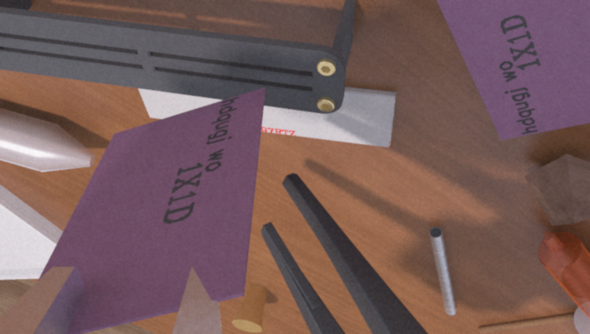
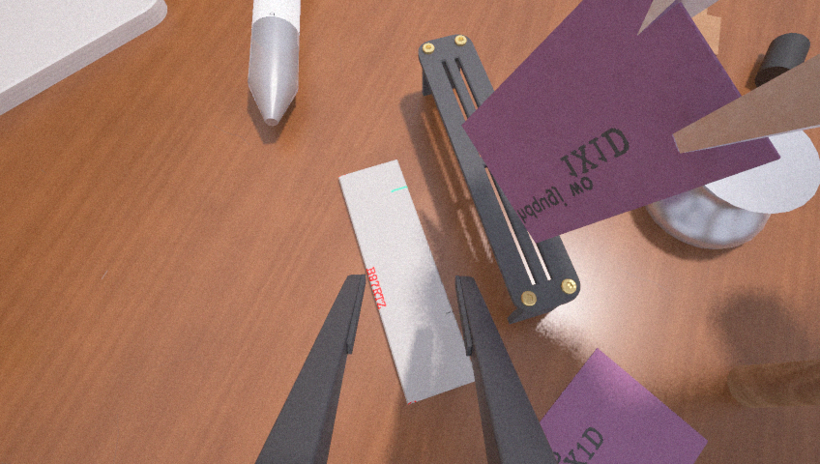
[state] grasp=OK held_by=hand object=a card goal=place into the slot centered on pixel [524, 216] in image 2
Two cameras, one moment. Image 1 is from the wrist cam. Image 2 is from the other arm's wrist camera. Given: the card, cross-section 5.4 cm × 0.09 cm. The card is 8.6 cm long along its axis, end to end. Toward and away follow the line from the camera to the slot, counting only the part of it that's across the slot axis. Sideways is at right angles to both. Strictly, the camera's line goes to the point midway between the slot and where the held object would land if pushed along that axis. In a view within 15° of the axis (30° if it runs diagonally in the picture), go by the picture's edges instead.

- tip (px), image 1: (187, 112)
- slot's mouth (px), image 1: (228, 65)
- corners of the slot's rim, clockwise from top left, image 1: (150, 52), (310, 73), (310, 77), (151, 57)
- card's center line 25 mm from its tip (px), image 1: (173, 154)
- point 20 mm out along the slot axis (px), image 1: (209, 109)
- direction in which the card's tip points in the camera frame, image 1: [0.00, -0.58, 0.81]
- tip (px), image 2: (498, 183)
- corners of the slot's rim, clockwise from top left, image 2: (498, 162), (503, 160), (553, 277), (548, 278)
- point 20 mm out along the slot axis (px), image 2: (536, 195)
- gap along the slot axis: 14.1 mm
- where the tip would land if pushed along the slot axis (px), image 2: (493, 199)
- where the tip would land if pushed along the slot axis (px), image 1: (201, 82)
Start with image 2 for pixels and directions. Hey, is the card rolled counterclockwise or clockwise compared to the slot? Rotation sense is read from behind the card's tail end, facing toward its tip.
counterclockwise
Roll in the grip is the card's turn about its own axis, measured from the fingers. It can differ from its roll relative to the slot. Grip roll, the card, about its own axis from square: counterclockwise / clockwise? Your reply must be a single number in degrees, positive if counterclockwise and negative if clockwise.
19
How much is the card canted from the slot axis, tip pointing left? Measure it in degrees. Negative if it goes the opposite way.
21
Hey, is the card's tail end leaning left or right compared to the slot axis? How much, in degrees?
right, 21 deg
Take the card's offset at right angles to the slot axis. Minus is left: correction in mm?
14.6 mm
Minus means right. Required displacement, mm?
-14.6 mm
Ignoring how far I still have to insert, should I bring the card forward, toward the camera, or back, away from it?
I should bring it forward.
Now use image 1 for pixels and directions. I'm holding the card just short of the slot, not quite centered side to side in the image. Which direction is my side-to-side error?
Leftward.
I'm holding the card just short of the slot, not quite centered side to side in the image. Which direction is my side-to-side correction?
Rightward.
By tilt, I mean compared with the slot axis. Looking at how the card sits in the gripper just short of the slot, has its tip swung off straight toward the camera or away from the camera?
Its tip has swung 21° away from the camera.
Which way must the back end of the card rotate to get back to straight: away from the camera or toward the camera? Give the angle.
Away from the camera, 21°
